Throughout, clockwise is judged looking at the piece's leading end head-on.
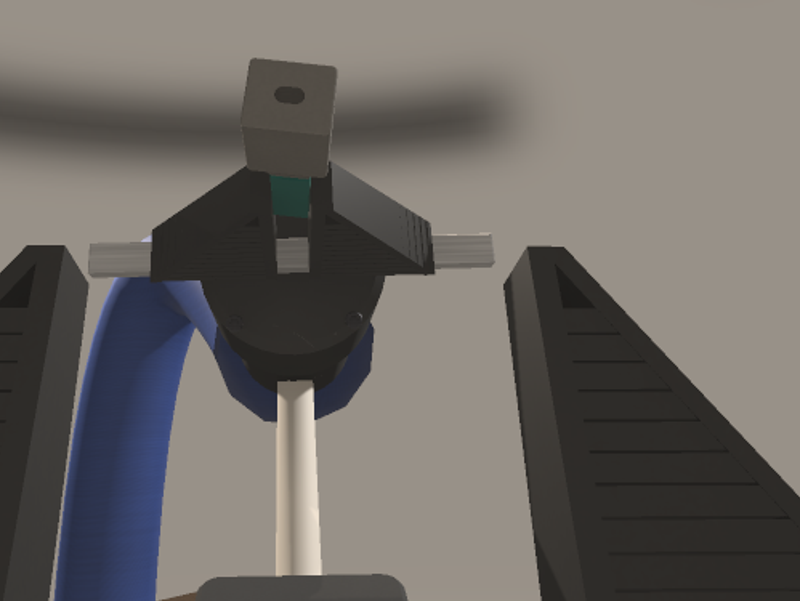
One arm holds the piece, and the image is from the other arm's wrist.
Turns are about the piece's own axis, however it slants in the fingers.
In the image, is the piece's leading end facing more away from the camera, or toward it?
toward
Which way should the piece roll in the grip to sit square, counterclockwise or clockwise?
counterclockwise
